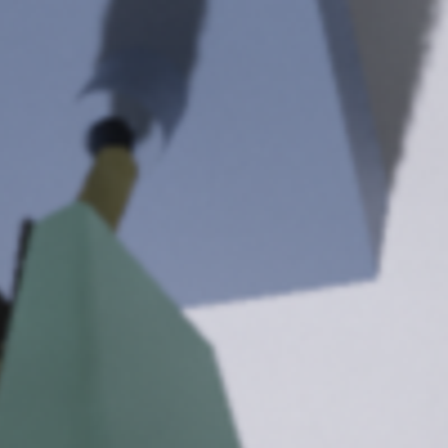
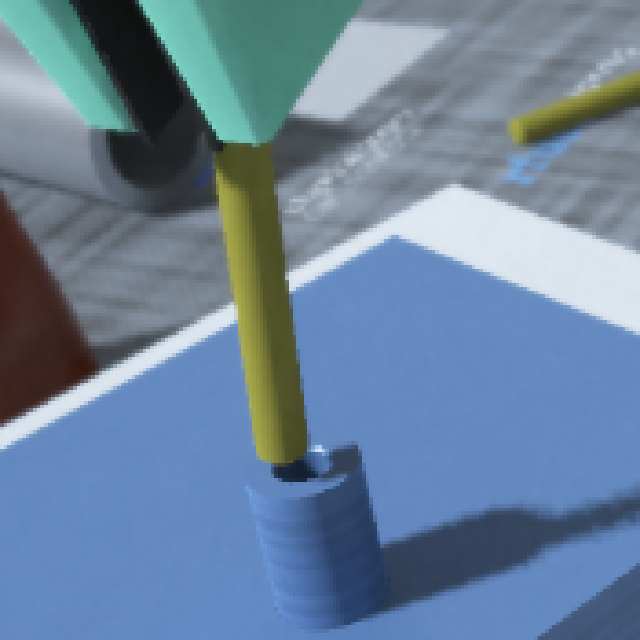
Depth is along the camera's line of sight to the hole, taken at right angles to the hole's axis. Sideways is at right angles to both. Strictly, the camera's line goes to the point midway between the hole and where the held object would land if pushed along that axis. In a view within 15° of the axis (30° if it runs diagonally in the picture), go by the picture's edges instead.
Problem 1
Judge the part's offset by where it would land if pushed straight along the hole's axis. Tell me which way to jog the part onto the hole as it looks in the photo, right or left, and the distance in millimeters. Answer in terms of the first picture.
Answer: Left, 1.7 millimeters
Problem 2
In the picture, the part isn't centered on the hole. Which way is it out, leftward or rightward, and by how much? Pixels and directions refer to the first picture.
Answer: Rightward, 1.7 mm
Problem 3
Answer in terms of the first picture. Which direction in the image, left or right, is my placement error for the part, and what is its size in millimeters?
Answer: Right, 1.7 mm
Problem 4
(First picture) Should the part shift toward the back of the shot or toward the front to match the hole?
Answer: Toward the front
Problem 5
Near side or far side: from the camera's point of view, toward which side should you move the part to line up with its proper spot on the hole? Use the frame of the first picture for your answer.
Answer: Near side
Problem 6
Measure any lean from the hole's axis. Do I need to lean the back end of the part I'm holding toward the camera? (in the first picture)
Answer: No.
